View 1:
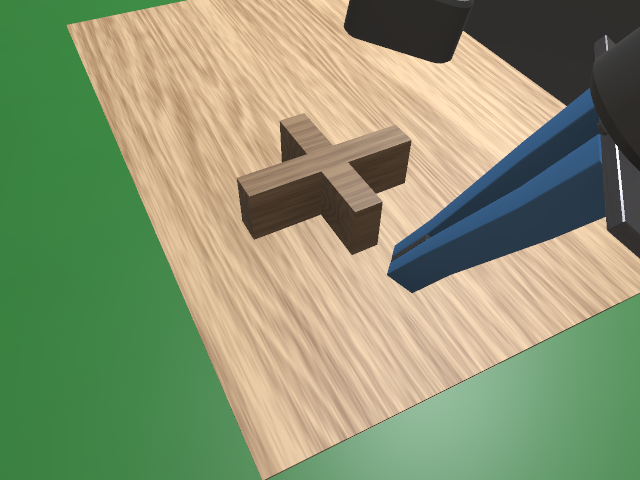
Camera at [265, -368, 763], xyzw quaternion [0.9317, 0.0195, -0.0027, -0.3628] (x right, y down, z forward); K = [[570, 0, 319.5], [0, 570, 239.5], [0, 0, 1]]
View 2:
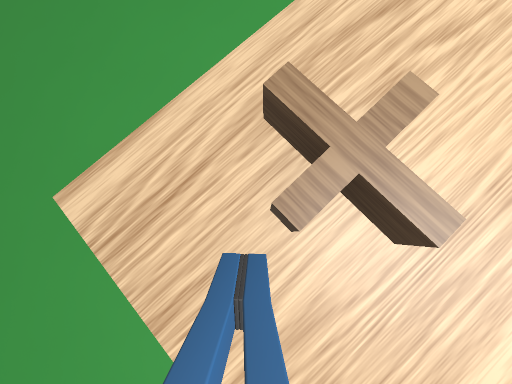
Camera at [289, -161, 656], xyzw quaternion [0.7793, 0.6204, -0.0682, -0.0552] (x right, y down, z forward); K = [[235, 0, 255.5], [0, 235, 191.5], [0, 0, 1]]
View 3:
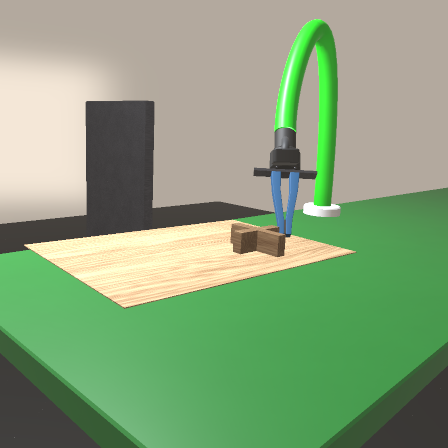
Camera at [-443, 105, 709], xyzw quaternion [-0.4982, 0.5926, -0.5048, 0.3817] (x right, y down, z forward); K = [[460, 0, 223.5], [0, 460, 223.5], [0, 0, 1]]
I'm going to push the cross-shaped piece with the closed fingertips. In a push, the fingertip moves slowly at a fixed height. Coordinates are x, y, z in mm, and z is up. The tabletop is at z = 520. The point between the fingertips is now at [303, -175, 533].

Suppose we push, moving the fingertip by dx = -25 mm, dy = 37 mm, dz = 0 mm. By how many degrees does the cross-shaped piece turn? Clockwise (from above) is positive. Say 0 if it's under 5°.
0

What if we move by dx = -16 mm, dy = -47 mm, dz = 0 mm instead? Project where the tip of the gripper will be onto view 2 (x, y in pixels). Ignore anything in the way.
[149, 256]

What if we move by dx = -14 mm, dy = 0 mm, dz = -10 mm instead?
[240, 239]

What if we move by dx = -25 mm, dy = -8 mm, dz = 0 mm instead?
[218, 222]
